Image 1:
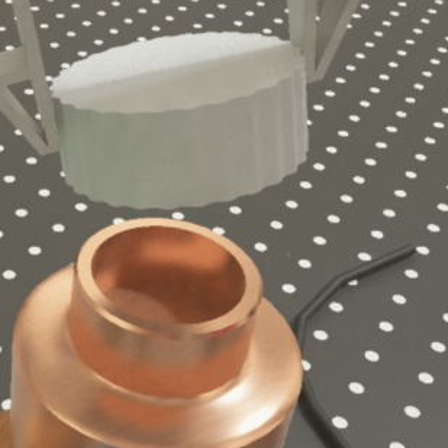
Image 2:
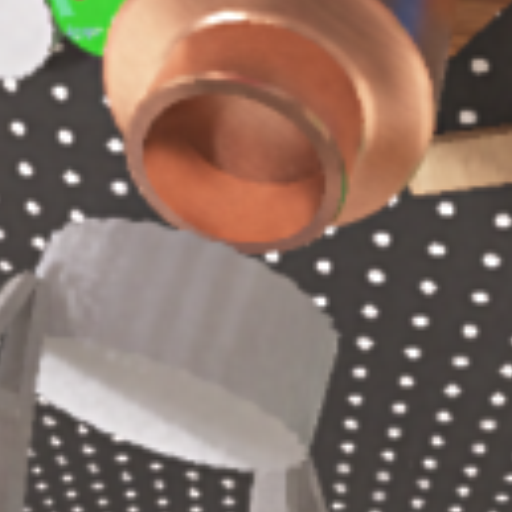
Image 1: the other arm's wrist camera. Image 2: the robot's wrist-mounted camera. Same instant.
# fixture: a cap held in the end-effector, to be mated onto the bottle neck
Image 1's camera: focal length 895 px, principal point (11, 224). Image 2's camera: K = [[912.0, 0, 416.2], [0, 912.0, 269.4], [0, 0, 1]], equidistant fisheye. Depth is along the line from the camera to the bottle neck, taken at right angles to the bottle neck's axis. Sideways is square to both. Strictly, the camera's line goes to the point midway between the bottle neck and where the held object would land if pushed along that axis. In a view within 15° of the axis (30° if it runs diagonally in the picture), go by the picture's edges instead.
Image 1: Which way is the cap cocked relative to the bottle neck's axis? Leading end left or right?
Right
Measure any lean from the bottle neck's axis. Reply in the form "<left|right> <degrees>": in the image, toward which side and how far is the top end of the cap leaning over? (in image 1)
left 14
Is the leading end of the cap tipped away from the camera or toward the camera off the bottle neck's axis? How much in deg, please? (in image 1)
Toward, 8°
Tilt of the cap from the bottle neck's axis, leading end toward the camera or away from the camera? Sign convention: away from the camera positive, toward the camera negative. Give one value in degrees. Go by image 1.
-8
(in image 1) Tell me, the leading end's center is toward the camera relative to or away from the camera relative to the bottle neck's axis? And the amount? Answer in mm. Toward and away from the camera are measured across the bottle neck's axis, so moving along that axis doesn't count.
Toward, 1.6 mm
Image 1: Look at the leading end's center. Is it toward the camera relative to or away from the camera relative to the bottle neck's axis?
Toward
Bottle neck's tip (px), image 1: (167, 271)
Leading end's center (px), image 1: (182, 156)
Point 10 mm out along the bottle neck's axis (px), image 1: (174, 233)
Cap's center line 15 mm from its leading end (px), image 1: (174, 80)
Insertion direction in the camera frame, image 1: [-0.03, 0.80, 0.60]
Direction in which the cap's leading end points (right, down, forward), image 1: [0.17, 0.89, 0.42]
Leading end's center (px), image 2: (189, 304)
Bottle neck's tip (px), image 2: (231, 172)
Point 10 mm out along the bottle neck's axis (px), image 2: (214, 212)
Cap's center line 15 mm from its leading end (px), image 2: (156, 397)
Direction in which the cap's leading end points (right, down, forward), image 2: [0.21, -0.85, 0.48]
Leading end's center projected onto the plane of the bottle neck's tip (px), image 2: (242, 176)
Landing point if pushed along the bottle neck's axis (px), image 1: (162, 275)
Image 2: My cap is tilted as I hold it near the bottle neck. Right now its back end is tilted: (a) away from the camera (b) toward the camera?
a
